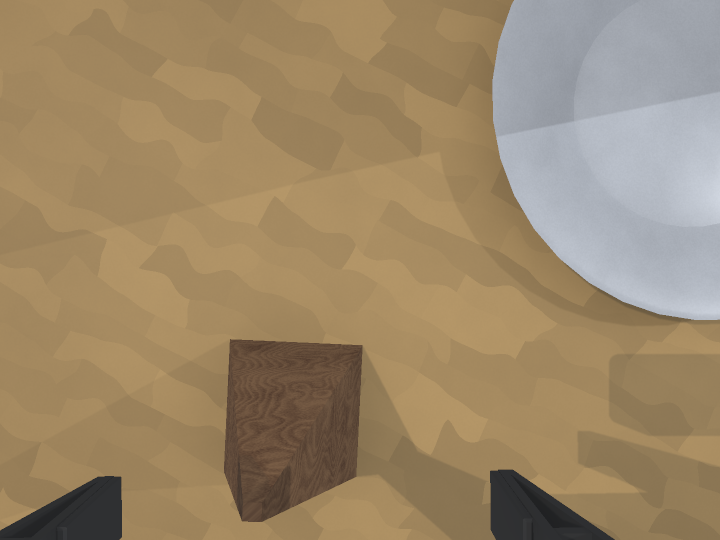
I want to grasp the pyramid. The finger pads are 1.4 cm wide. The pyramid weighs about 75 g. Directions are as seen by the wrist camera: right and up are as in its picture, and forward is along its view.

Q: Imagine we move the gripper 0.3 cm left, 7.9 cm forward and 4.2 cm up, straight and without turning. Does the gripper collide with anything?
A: No.

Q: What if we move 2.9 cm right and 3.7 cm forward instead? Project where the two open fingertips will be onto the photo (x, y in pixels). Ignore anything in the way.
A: (280, 448) and (556, 443)

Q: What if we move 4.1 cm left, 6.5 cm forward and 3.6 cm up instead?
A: (92, 315) and (326, 313)

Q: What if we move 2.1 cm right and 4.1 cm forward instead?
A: (254, 443) and (523, 439)
